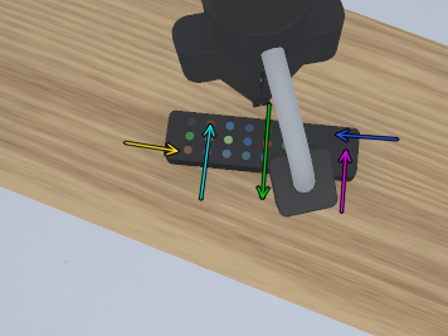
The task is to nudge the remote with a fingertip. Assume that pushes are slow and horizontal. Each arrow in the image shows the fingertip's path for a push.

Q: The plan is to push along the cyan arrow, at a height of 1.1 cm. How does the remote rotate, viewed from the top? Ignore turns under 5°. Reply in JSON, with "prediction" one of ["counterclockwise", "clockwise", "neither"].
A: {"prediction": "clockwise"}

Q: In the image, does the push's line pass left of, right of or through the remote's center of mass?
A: Left of it

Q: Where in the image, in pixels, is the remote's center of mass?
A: [262, 146]
